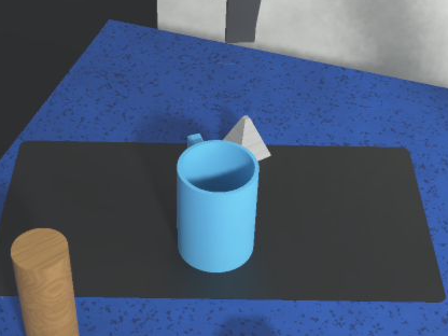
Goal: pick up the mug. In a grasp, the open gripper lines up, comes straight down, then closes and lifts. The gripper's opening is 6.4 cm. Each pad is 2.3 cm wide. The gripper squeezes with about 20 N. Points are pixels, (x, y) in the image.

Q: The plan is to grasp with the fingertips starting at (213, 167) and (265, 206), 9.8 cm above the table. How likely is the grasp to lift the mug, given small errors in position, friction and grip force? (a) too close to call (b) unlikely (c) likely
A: a
